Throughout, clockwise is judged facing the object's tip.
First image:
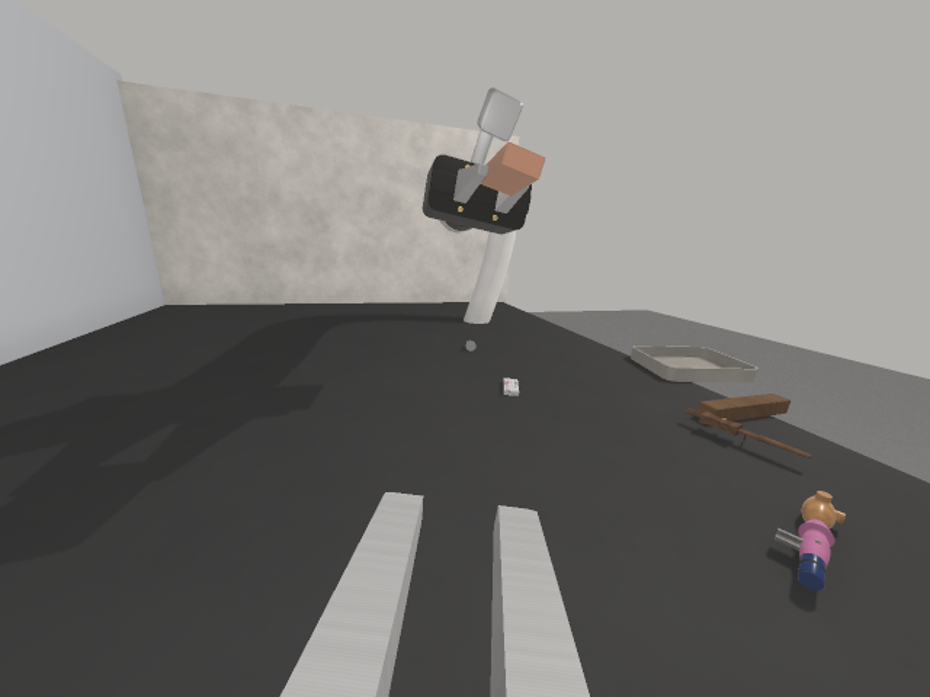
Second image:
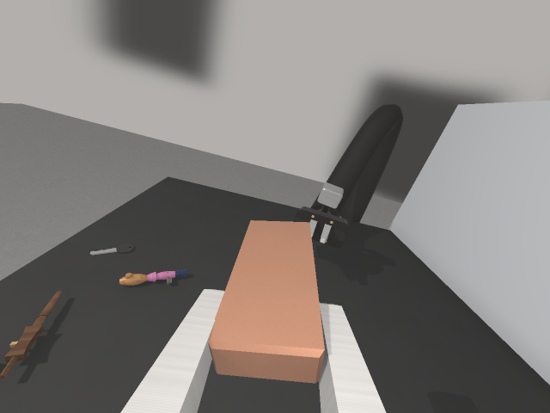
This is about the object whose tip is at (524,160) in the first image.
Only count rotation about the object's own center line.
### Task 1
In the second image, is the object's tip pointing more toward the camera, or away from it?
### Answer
Away

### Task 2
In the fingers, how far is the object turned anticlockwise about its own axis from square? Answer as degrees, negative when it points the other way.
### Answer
-6

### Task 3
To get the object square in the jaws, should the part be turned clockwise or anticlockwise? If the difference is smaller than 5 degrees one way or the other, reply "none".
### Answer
Anticlockwise
